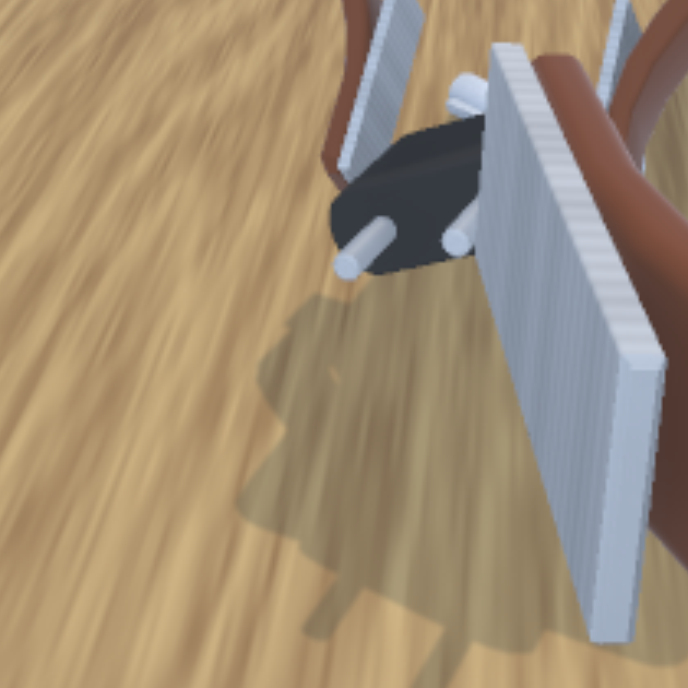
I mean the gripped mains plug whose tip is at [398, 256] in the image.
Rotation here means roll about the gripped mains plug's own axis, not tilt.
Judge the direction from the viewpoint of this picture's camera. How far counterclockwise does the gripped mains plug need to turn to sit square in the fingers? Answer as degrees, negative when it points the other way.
-22
